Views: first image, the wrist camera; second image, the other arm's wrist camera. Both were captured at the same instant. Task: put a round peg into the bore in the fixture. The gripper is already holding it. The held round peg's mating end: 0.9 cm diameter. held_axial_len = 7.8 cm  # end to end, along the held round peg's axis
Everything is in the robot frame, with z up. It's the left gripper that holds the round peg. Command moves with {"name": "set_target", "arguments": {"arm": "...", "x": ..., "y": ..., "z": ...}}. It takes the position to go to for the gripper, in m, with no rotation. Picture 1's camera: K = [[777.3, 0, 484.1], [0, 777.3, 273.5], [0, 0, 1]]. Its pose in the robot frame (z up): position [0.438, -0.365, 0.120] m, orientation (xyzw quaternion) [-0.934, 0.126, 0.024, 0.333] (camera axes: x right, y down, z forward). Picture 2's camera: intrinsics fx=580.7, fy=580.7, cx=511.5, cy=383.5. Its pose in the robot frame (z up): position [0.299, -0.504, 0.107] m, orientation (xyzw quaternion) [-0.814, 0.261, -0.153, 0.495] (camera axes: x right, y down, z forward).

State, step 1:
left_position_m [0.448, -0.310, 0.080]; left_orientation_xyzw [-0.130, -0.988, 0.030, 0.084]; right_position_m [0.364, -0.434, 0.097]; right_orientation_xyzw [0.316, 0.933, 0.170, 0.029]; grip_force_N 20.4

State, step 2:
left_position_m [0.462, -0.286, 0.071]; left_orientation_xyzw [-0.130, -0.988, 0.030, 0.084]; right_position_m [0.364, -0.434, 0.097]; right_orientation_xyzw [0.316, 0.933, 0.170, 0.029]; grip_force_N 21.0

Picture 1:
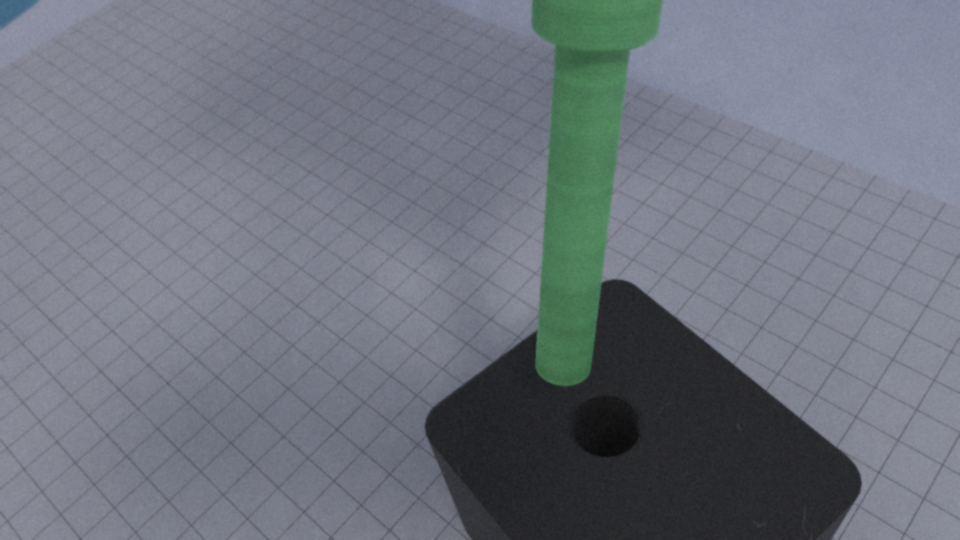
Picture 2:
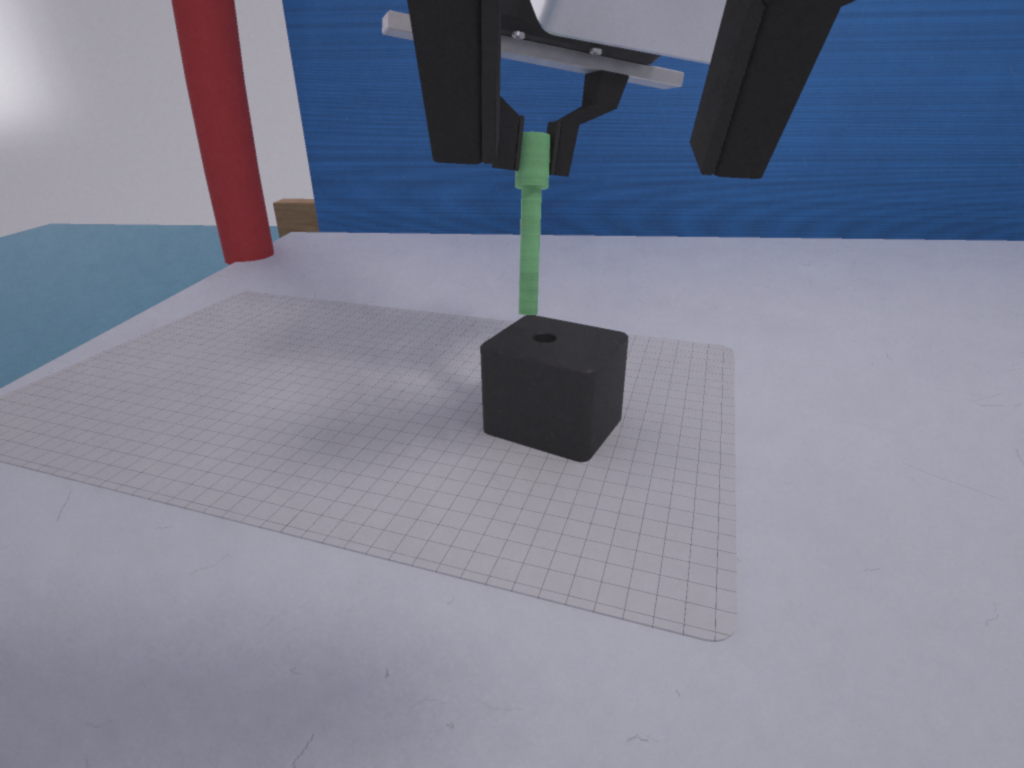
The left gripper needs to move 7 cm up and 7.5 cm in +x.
{"name": "set_target", "arguments": {"arm": "left", "x": 0.537, "y": -0.286, "z": 0.141}}
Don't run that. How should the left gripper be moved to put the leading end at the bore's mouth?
{"name": "set_target", "arguments": {"arm": "left", "x": 0.467, "y": -0.293, "z": 0.060}}
